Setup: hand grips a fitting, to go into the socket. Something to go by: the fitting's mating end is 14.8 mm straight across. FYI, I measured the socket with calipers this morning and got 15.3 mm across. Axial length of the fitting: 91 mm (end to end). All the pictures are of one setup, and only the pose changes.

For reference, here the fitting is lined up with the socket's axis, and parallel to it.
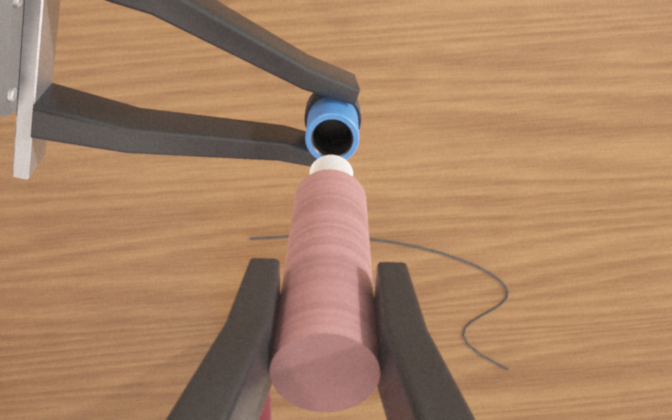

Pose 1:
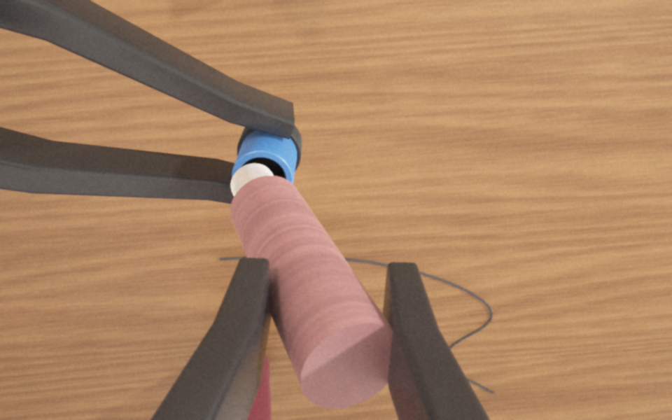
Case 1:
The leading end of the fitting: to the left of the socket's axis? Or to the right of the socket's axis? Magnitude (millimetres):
2.9 mm left

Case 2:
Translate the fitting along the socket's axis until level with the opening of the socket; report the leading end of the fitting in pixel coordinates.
(253, 178)

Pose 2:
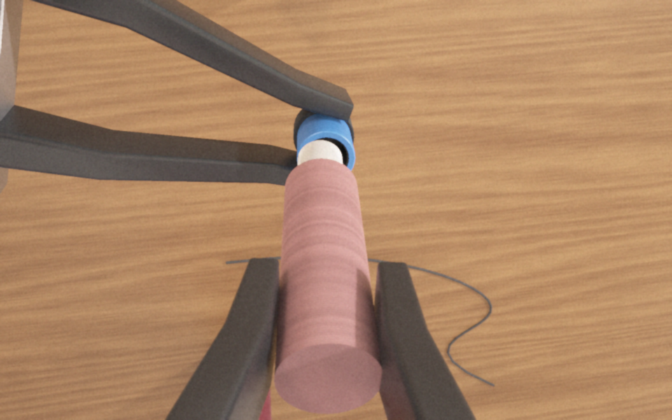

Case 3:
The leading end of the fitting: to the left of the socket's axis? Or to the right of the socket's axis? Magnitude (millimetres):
2.2 mm left

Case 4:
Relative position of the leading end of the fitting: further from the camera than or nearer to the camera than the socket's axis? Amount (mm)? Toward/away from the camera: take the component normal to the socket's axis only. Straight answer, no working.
5.4 mm nearer

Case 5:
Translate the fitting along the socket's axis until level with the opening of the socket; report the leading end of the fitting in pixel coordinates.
(318, 145)

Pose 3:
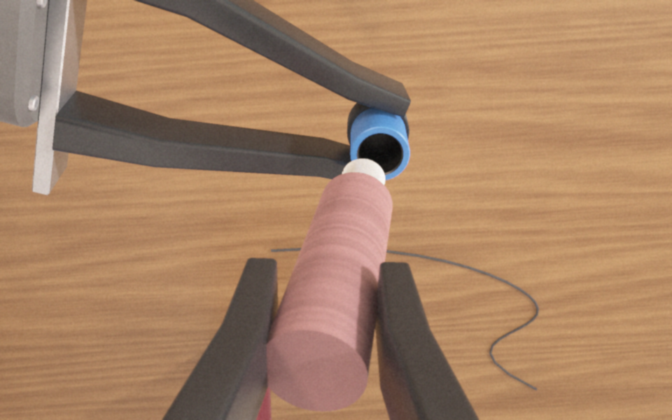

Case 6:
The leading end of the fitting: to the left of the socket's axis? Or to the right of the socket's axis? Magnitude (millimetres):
6.2 mm left

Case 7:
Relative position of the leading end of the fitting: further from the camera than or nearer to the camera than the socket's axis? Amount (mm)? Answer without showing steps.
3.7 mm further

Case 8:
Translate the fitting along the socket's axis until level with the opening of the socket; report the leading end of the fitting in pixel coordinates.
(363, 165)

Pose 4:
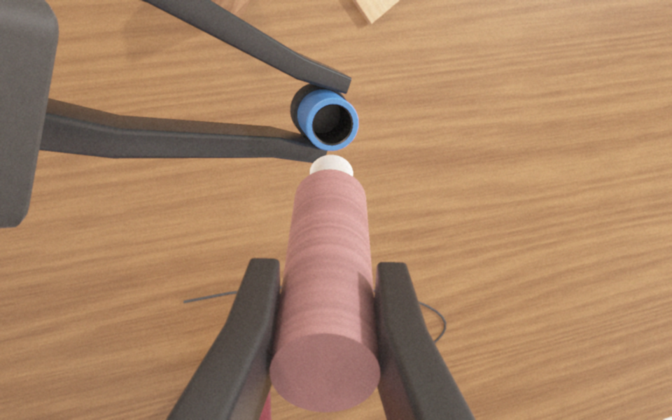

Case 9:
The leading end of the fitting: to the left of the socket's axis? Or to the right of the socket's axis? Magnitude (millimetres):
7.7 mm left

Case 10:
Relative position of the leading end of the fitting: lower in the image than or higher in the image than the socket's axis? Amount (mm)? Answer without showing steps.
9.6 mm lower

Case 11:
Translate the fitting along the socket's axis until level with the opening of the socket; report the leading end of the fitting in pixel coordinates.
(313, 150)

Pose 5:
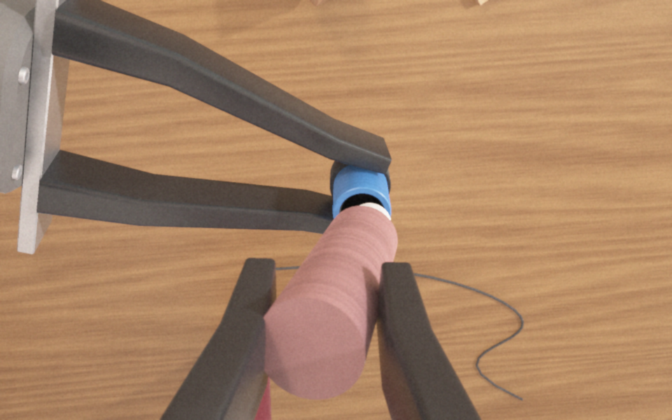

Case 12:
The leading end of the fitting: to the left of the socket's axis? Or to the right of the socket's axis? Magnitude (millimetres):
2.7 mm right

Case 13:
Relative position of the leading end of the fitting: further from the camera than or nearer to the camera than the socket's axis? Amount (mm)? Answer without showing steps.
0.9 mm further

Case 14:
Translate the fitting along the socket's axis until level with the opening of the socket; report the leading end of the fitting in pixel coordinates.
(369, 214)

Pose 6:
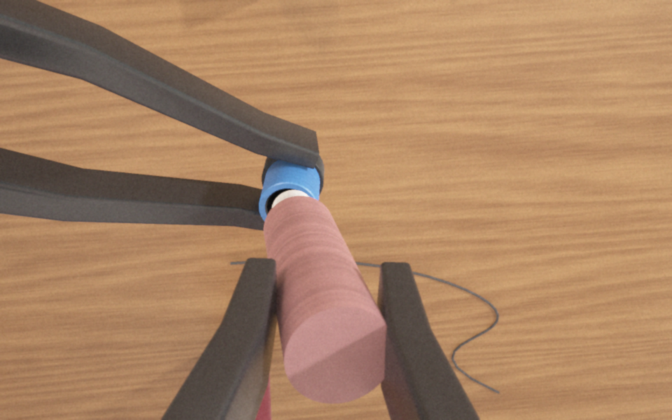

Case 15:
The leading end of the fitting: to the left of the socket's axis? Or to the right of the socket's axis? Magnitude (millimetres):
1.6 mm right

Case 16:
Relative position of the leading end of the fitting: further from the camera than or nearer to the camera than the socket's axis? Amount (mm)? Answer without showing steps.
1.1 mm nearer

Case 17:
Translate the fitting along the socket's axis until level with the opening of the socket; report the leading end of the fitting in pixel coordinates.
(293, 206)

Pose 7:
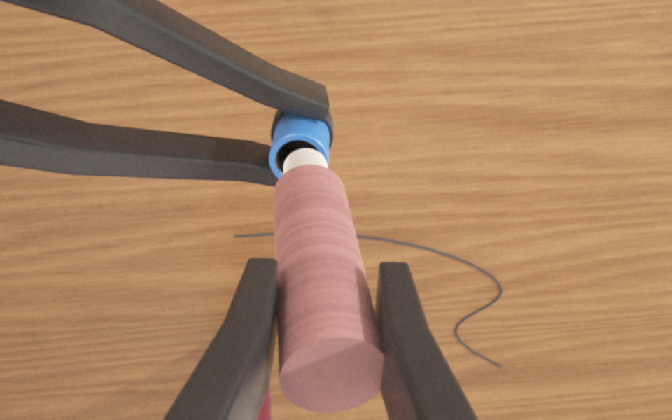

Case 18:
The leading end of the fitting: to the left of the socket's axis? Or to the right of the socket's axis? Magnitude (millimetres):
2.5 mm right

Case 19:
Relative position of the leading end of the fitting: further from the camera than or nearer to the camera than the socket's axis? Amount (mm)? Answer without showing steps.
2.0 mm nearer

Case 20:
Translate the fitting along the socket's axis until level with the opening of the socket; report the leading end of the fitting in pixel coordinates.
(306, 157)
